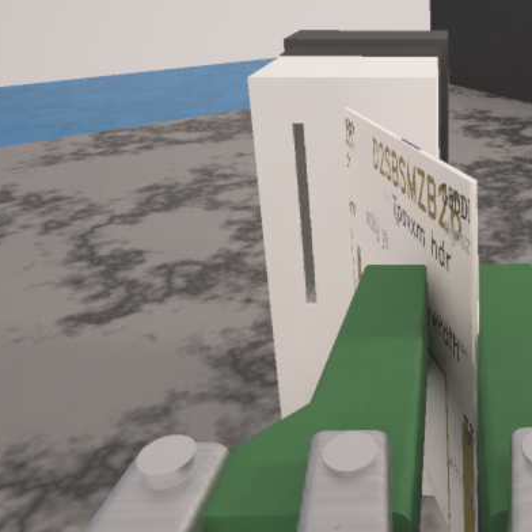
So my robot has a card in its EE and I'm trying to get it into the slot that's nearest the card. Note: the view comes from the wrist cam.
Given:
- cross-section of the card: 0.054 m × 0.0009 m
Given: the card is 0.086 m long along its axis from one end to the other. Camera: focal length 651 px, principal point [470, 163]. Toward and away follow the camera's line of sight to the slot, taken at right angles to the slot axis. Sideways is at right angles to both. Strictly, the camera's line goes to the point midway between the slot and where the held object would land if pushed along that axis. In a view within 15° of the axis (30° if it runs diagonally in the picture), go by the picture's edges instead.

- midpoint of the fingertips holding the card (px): [449, 316]
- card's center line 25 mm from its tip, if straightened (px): [335, 265]
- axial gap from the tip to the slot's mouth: 27.8 mm
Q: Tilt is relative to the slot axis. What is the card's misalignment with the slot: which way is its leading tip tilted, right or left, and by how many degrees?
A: Left, 13 degrees
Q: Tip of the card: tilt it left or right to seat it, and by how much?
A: Right by 13°
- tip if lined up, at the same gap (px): [281, 261]
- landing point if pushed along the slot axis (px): [365, 180]
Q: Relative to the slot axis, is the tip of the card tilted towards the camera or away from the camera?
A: away
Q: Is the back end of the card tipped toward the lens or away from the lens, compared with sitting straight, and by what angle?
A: Toward the lens, 15°
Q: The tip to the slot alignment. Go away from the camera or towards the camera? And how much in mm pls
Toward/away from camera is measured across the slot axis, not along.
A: 18.1 mm away
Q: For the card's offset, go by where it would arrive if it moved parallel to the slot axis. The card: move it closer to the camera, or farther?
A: Farther
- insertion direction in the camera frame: [-0.03, -0.31, 0.95]
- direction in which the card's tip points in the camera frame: [-0.34, -0.18, 0.92]
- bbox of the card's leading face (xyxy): [344, 113, 359, 317]
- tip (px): [352, 218]
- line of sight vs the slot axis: 26°
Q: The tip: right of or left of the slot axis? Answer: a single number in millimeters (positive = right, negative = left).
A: 11.2
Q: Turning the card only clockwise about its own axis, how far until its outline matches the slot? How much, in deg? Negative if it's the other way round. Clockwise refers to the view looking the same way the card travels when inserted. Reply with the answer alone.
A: 0
